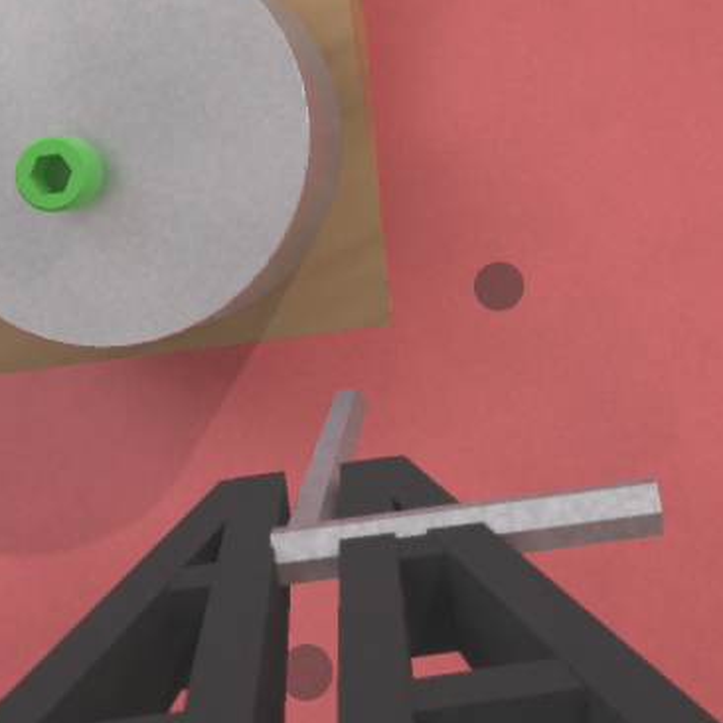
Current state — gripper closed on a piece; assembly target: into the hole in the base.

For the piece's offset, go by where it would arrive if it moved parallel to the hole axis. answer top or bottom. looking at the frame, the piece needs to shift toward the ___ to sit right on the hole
top

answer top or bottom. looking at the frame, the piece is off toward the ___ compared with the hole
bottom

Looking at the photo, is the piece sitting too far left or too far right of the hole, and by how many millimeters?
Too far right, 30 mm

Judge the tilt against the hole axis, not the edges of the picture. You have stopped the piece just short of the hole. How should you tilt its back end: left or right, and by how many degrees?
Left, 5.6°

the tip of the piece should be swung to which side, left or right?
right

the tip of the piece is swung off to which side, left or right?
left
